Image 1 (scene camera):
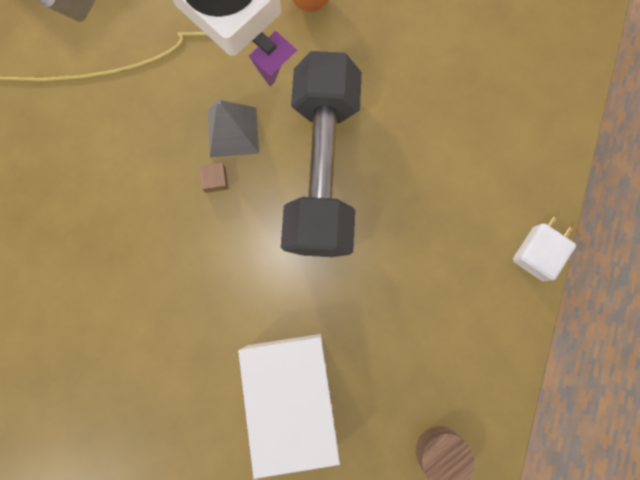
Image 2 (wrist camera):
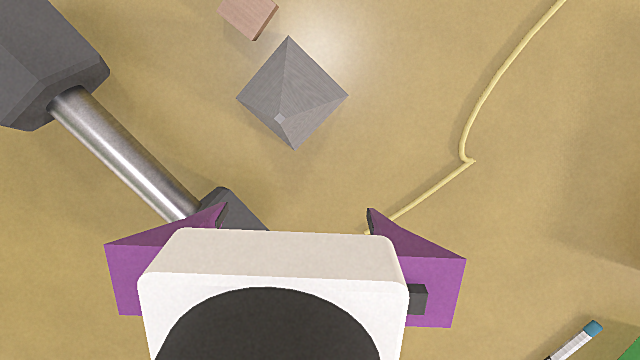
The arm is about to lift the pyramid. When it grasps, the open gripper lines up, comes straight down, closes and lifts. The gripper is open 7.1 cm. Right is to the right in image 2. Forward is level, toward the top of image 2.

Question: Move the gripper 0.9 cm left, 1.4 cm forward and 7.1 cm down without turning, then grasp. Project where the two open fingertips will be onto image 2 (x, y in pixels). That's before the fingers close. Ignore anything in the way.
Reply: (239, 141) and (342, 145)

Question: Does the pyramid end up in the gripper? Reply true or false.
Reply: false
